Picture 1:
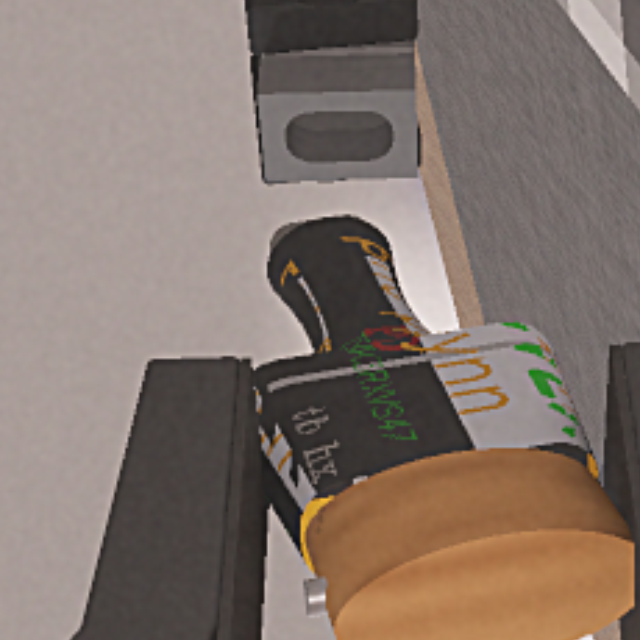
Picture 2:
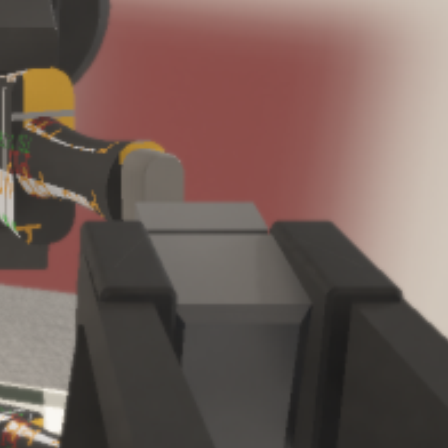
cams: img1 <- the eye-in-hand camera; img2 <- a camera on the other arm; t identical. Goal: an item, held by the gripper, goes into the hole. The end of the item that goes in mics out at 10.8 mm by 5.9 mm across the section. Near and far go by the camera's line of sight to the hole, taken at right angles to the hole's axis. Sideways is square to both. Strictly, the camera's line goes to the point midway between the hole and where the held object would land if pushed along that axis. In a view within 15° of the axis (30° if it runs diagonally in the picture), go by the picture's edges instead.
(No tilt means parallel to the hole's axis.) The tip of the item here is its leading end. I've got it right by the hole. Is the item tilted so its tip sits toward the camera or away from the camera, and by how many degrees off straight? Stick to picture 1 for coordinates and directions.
Tip away from the camera, 21.6°
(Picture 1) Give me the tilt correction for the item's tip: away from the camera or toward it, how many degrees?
Toward the camera, 21.6°
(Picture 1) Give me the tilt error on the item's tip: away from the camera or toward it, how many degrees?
Away from the camera, 21.6°
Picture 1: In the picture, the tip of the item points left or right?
left
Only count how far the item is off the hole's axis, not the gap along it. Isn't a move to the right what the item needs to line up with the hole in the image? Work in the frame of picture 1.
Yes
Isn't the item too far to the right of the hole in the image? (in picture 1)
No
